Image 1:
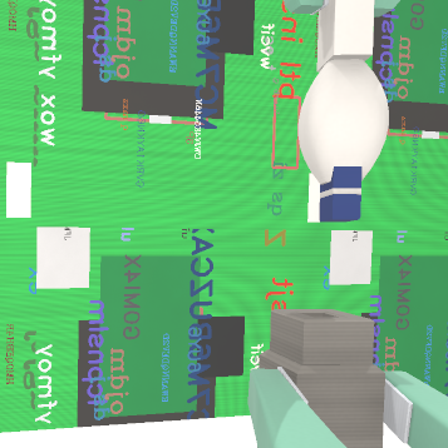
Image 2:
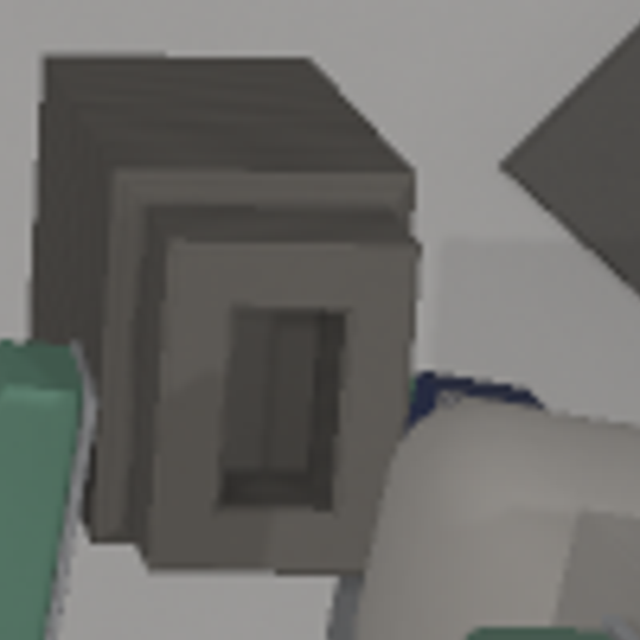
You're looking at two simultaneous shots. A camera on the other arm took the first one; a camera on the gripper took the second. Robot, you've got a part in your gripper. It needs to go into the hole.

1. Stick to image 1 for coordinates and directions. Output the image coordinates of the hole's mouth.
[319, 313]
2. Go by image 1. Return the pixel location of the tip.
[339, 220]
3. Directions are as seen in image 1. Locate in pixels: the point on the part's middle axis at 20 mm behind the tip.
[342, 108]
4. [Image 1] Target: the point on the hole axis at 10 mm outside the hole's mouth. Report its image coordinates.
[321, 258]
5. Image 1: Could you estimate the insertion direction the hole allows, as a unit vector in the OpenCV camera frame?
[0.00, 1.00, 0.08]
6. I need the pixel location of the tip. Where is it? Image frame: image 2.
[446, 478]
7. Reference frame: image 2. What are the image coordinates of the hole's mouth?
[284, 413]
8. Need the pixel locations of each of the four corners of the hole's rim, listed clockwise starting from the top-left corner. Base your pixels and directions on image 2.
[235, 312], [348, 314], [333, 512], [222, 510]
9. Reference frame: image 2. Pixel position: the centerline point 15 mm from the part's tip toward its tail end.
[535, 576]
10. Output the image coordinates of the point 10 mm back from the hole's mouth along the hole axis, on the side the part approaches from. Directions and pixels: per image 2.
[325, 476]
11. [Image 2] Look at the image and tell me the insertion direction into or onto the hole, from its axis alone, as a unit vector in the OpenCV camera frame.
[0.04, -0.25, 0.97]
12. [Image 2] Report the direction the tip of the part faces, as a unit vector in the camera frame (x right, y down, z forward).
[0.02, -0.21, 0.98]
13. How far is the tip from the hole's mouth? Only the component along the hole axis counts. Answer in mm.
17 mm
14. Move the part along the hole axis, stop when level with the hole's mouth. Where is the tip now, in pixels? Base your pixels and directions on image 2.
[369, 372]
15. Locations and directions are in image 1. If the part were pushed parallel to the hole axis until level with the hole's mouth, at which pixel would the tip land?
[336, 312]
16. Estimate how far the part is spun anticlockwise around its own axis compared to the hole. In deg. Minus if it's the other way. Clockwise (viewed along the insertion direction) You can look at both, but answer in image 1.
-9
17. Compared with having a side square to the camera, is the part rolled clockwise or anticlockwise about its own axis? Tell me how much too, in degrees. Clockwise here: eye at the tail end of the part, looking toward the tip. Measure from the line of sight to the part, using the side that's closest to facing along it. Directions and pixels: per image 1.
15° anticlockwise
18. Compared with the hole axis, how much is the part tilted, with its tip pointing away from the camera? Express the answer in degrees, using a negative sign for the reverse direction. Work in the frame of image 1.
-3
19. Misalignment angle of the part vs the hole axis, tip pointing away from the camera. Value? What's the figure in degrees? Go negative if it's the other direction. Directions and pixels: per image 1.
-3
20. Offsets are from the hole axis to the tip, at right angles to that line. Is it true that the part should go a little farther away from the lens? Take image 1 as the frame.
No
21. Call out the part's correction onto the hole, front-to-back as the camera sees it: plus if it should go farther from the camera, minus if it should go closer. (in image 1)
-3 mm
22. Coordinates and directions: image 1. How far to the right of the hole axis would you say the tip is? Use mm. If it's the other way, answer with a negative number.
+3
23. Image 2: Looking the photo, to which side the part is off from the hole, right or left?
Right
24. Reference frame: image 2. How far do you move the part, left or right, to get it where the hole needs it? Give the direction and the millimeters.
4 mm left
